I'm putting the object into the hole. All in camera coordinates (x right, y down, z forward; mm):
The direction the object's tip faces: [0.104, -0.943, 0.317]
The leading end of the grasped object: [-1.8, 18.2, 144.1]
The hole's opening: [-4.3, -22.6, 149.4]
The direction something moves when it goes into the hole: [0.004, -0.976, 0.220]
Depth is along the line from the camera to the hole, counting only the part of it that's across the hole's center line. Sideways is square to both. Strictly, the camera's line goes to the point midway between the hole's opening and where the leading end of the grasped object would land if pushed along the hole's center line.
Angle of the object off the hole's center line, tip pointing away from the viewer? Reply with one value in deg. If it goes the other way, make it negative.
5.8
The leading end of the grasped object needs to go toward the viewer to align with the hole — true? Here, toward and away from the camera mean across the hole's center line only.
yes
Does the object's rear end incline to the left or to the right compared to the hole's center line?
left
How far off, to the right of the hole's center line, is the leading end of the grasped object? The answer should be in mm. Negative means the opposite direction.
2.8
